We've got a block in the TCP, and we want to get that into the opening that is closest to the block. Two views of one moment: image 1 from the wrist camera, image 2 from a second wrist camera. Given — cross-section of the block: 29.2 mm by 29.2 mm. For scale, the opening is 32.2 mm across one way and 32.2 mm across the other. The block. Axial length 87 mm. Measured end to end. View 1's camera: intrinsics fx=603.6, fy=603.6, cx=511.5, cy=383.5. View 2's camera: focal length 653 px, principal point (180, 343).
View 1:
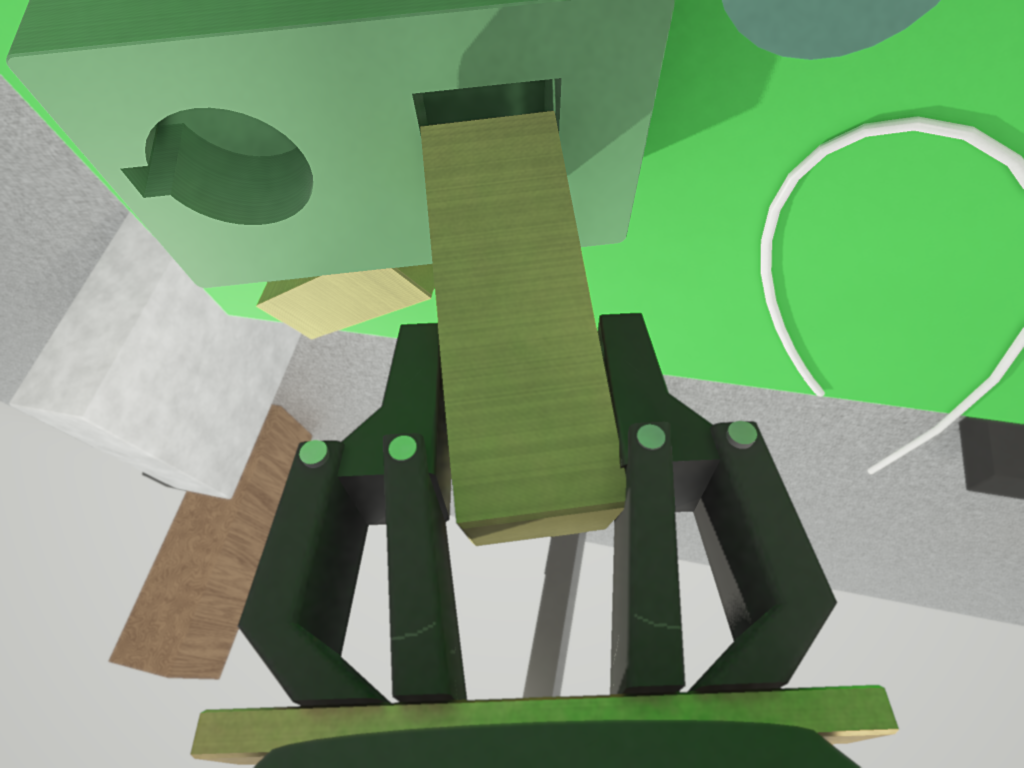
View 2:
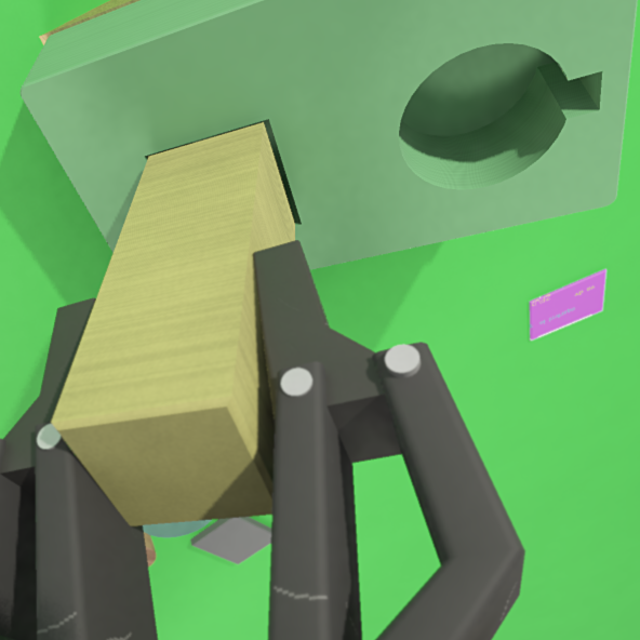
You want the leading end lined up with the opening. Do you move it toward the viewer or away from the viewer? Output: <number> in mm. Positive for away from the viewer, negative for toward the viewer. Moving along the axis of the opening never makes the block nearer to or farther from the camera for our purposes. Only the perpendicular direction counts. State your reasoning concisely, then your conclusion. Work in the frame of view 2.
View 2: leading end at (224, 189), opening at (225, 191)
View 1: leading end at (491, 162), opening at (491, 145)
Let g be the gap along the axis, d the offset away from view 2's camera, and s the offset to the right in view 2
s ≈ -0.4 mm
In view 2 it looks -0.3 mm out along the axis: 0.58 g + 0.82 d = -0.3
In view 1 it looks 3.8 mm out along the axis: 0.67 g - 0.67 d - 0.32 s = 3.8
Solving: g = 3.0 mm, d = -2.5 mm
Answer: 2.5
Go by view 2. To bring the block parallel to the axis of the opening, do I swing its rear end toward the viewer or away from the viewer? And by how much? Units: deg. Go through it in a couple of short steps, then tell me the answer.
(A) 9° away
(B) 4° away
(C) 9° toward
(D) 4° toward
Leading end at (224, 189)
50 mm back along its center line: (200, 320)
If it were straight, that would be at (210, 335)
The difference has a component of 13.0 px toward the viewer
At about 3.39 px/mm, that's 13.0 / 3.39 = 3.8 mm
Its rear end leans asin(3.8 / 50) = 4° that way, so its leading end points away from the viewer
Answer: B
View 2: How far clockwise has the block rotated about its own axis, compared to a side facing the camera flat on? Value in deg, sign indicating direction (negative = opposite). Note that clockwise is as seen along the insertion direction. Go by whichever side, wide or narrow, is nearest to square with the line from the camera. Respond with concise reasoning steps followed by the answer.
Across its leading end, its midline runs from (174, 203) to (276, 176)
Square to the camera, that would run from (171, 180) to (277, 199)
So it's rolled about 28° anticlockwise
Answer: -28
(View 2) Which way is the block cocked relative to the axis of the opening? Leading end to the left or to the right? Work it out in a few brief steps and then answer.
Leading end at (224, 189)
50 mm back along its center line: (200, 320)
If it were straight, that would be at (210, 335)
The difference has a component of 11.6 px to the left
At about 4.98 px/mm, that's 11.6 / 4.98 = 2.3 mm
Its rear end leans asin(2.3 / 50) = 3° that way, so its leading end points to the right
Answer: right
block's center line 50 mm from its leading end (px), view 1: (517, 351)
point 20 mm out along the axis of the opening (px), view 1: (500, 209)
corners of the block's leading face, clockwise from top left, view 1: (424, 126), (549, 111), (546, 193), (442, 205)
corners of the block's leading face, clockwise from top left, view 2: (154, 156), (260, 125), (290, 221), (192, 245)
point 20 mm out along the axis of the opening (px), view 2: (221, 240)
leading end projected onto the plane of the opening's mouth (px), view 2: (224, 183)
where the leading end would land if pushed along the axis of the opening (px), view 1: (489, 153)
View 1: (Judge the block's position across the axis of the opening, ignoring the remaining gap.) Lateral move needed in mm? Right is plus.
0.7 mm
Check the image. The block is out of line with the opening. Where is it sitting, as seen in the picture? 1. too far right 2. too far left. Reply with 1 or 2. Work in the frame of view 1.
2
